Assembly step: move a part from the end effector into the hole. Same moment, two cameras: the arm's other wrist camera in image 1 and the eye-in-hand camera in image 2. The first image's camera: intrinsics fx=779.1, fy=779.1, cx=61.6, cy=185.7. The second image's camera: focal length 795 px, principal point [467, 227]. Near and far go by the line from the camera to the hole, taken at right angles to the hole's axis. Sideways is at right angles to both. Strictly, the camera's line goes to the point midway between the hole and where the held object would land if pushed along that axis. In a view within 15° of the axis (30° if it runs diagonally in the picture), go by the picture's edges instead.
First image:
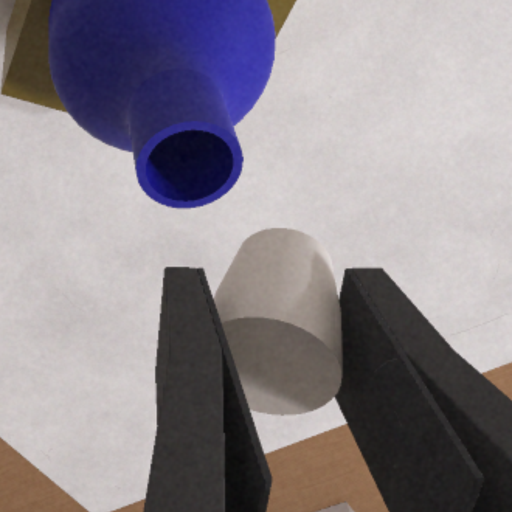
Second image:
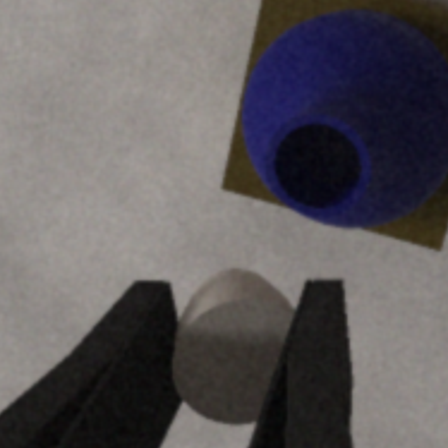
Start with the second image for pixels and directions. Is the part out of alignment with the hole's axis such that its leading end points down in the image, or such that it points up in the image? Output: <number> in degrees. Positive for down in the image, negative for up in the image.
2

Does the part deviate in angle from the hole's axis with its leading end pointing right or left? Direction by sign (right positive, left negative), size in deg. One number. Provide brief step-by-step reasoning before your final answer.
Leading end at [234, 309]
20 mm back along its center line: [242, 352]
If it were straight, that would be at [199, 359]
The difference has a component of 41.1 px right
At about 6.17 px/mm, that's 41.1 / 6.17 = 6.7 mm
Its rear end leans asin(6.7 / 20) = 20° that way, so its leading end points left
Answer: -20

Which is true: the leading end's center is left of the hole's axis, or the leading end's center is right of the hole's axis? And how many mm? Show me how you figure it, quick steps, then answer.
Leading end at [234, 309], hole at [317, 166]
Gap along the axis ≈ 50.5 mm
Pushed straight in, it lands at [292, 227]
Its miss has a component of 29.5 px left
Scale that way ≈ 4.11 px/mm
Offset = 29.5 / 4.11 = 7.2 mm
Answer: Left, 7.2 mm

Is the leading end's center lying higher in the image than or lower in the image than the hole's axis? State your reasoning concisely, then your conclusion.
Leading end at [234, 309], hole at [317, 166]
Gap along the axis ≈ 50.5 mm
Pushed straight in, it lands at [292, 227]
Its miss has a component of 60.7 px down in the image
Scale that way ≈ 3.98 px/mm
Offset = 60.7 / 3.98 = 15.3 mm
Answer: Lower

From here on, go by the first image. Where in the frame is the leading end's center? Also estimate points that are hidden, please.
[283, 263]

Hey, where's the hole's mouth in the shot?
[189, 166]

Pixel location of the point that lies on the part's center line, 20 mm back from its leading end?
[269, 348]

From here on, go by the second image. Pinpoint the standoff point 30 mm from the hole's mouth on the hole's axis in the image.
[291, 200]

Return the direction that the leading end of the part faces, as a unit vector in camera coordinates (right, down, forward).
[-0.33, -0.26, 0.91]

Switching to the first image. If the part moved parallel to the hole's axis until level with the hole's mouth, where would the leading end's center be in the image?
[229, 112]
